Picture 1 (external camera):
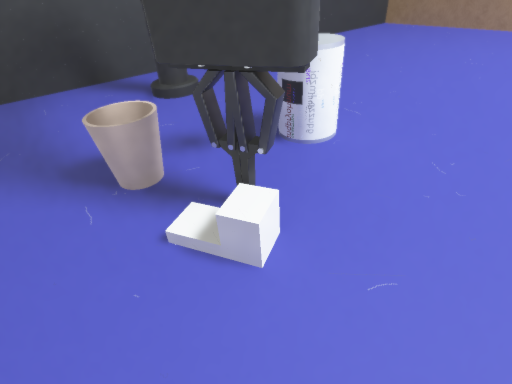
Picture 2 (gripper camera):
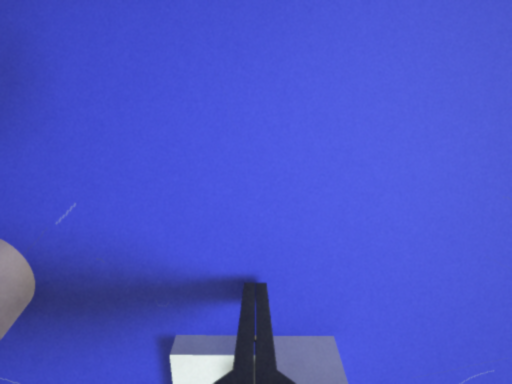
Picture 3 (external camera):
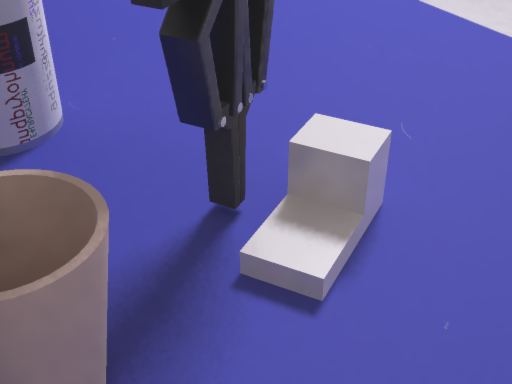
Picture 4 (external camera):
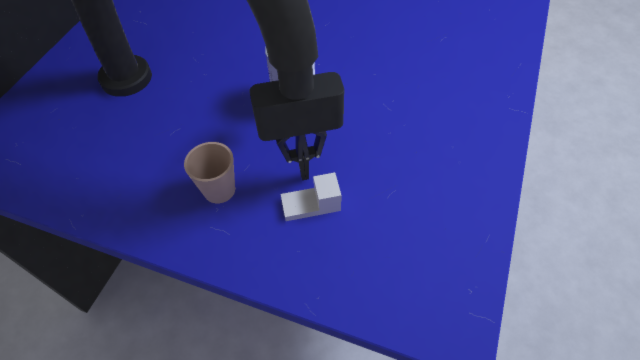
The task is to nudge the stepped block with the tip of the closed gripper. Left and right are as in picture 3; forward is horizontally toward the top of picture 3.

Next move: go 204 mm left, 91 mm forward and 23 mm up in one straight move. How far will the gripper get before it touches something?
About 120 mm
